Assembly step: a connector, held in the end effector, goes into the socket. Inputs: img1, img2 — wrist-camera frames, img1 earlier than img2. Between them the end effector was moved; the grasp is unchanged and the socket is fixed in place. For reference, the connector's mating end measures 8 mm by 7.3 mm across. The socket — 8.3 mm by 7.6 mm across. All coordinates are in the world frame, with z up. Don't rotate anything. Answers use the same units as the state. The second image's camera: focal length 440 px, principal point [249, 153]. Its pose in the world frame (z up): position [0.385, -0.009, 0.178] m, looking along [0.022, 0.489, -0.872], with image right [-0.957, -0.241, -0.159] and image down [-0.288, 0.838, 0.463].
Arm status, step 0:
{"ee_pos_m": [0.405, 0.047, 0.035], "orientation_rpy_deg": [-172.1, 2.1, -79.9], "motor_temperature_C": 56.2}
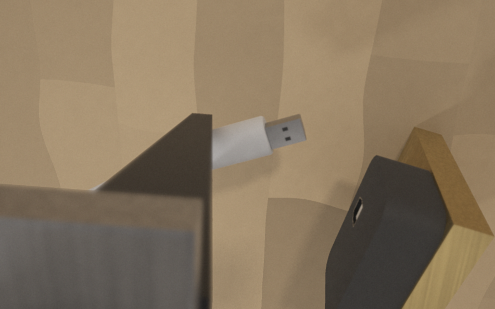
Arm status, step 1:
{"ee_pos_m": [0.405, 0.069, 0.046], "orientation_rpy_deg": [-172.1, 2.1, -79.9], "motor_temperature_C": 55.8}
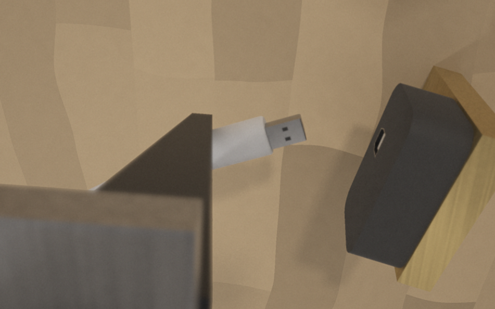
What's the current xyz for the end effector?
[0.405, 0.069, 0.046]
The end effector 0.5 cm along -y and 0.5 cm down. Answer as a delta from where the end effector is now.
[0.000, -0.005, -0.005]
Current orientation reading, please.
[-172.1, 2.1, -79.9]
